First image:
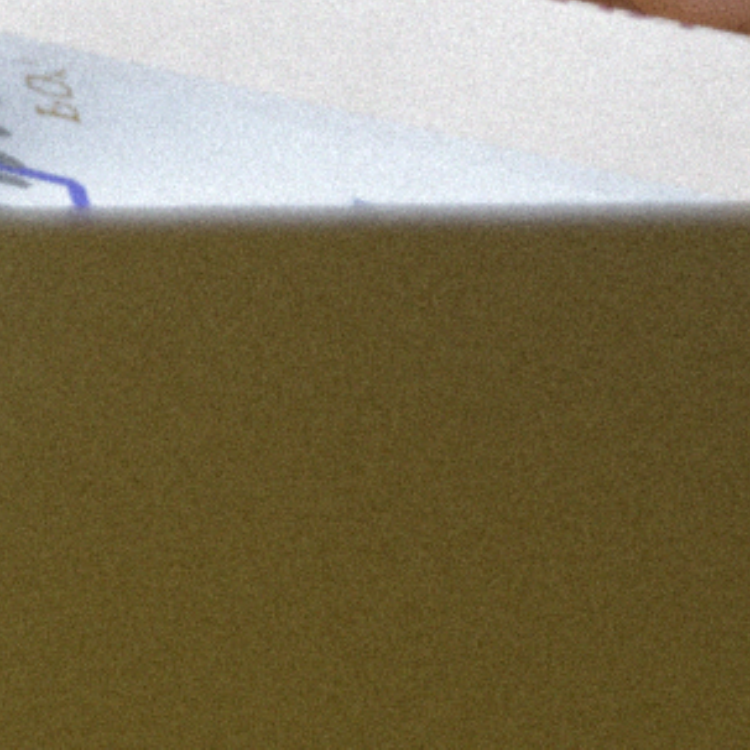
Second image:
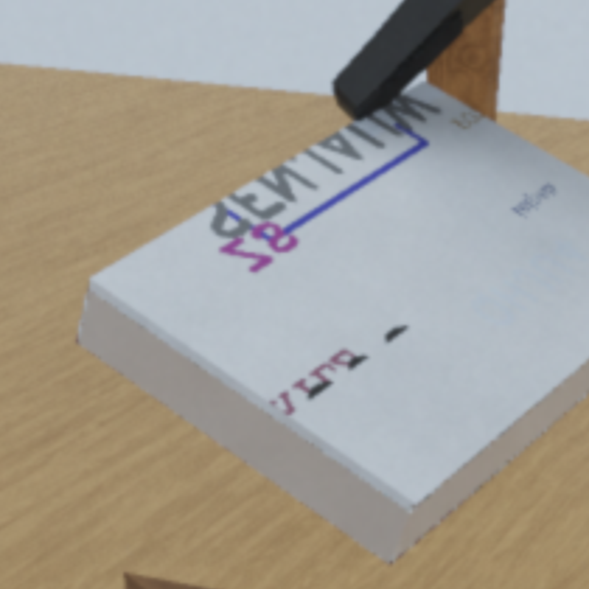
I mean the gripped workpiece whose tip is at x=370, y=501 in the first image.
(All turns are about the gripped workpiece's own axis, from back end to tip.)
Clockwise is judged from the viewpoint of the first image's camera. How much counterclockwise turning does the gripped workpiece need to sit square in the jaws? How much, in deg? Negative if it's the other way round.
15
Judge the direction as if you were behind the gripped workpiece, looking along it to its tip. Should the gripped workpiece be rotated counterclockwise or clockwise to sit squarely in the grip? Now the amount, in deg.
Counterclockwise, 15°
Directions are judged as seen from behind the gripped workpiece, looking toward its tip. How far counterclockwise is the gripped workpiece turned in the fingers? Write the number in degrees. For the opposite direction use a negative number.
-15
